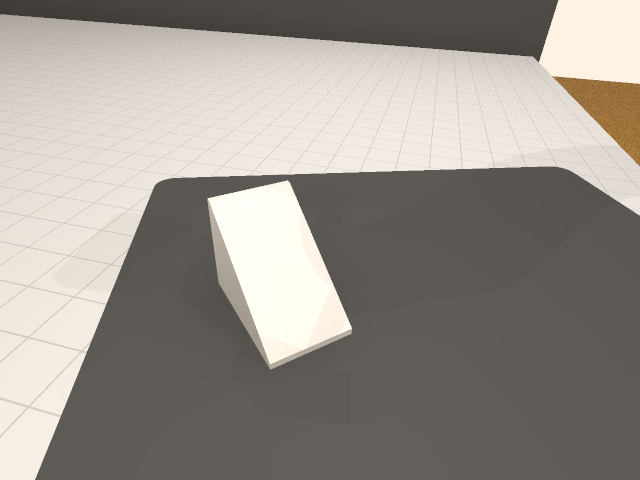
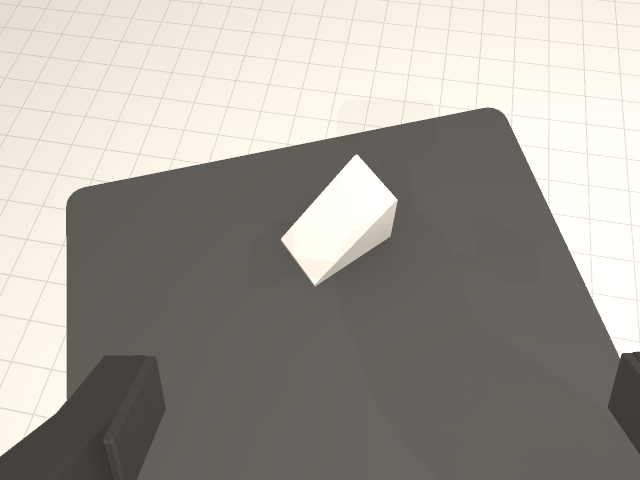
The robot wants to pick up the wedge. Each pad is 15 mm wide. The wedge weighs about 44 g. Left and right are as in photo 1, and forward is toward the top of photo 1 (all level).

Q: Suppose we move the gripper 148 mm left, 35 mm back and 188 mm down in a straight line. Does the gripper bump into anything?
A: Yes
